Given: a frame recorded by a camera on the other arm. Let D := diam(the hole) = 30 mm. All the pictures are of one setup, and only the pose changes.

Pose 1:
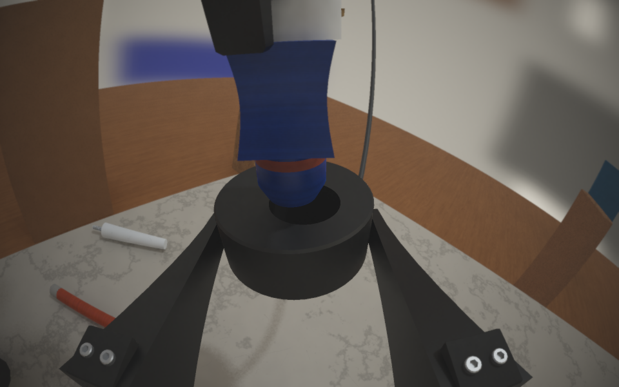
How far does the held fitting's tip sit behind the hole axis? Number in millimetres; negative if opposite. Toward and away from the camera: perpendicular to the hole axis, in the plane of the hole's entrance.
-2.1

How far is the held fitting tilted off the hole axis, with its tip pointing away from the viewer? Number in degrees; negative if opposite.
0

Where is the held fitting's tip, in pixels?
[292, 192]

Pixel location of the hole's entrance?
[304, 201]

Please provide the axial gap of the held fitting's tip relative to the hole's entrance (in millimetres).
6.1 mm

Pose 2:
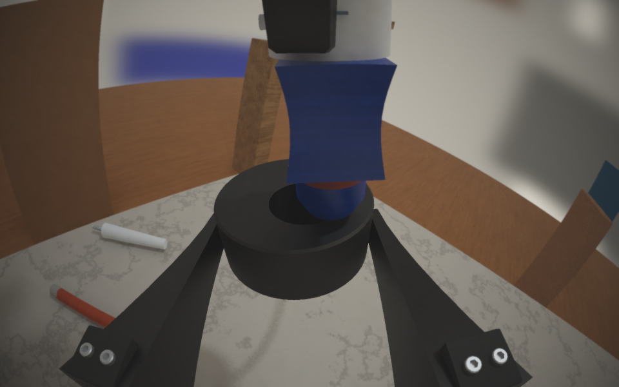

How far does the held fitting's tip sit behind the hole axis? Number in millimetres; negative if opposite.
-4.9

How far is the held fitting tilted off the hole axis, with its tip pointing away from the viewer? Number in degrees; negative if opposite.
4

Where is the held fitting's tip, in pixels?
[330, 203]

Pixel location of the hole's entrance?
[304, 201]

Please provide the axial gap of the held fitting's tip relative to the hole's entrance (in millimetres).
2.6 mm

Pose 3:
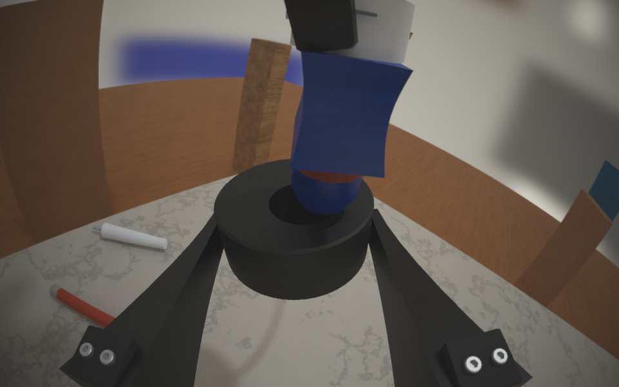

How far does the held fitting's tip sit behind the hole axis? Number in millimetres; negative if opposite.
-2.8

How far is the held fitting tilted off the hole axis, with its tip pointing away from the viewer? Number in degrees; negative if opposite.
2

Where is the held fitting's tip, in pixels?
[322, 198]

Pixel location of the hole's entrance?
[304, 201]

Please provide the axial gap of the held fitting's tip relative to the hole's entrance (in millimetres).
3.2 mm

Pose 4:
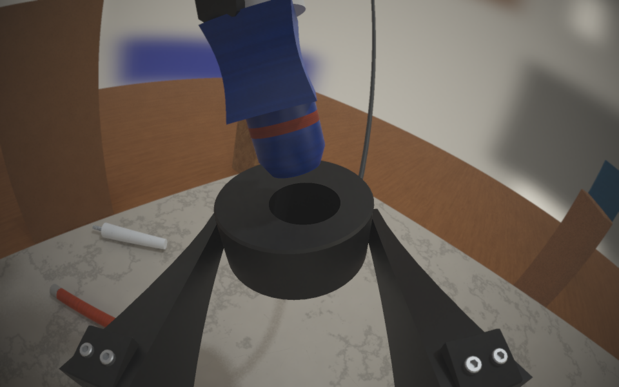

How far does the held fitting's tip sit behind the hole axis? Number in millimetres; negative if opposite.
1.3

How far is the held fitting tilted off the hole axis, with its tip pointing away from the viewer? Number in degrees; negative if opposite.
-9

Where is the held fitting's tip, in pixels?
[295, 167]

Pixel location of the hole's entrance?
[304, 201]

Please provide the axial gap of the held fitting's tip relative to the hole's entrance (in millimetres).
15.5 mm

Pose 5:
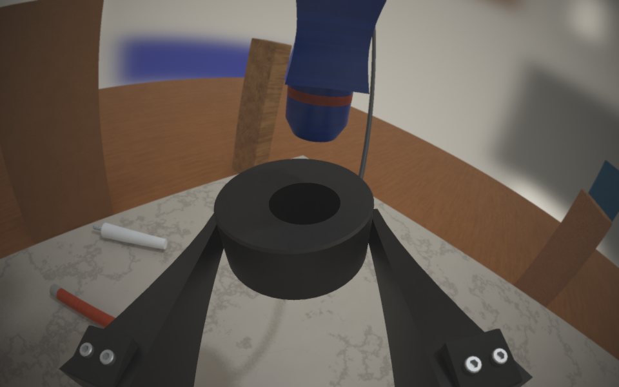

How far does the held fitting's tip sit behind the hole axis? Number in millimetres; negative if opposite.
18.2

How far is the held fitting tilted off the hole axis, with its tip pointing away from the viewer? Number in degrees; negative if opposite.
3

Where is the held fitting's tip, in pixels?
[314, 132]

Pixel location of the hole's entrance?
[304, 201]

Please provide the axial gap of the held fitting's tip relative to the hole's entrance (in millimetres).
23.6 mm

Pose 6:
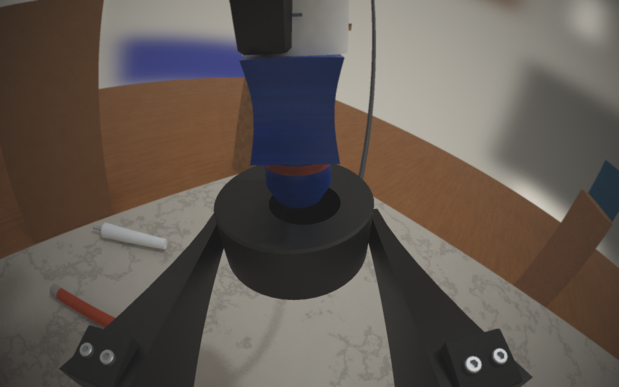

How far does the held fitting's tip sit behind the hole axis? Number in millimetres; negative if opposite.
3.0

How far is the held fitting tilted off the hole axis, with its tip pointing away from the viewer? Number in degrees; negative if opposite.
0

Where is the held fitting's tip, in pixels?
[298, 194]

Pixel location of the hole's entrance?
[304, 201]

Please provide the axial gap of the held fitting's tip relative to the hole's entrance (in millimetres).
1.8 mm
